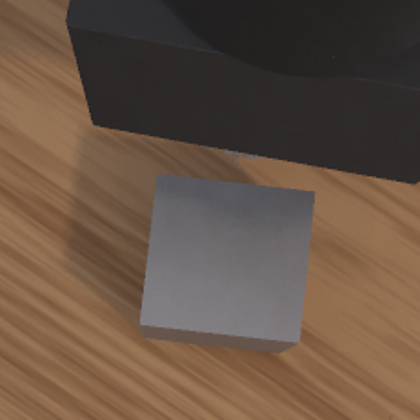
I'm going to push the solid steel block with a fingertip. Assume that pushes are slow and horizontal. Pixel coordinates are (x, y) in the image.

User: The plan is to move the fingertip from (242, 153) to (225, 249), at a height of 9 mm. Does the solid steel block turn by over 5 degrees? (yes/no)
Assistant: no
